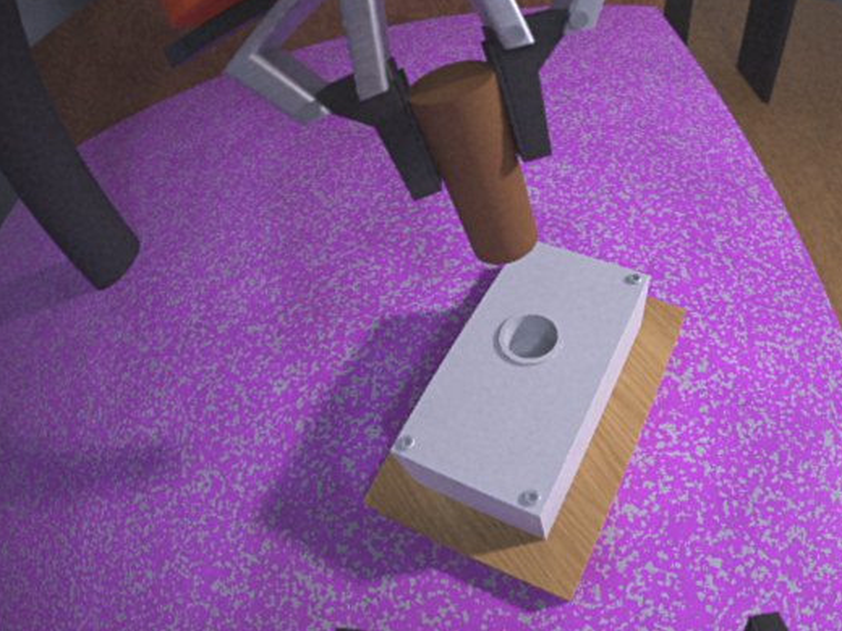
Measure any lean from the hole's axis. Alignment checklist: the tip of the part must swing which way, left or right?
left

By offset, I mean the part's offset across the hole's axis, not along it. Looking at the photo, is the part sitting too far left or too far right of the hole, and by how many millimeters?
Too far left, 4.7 mm
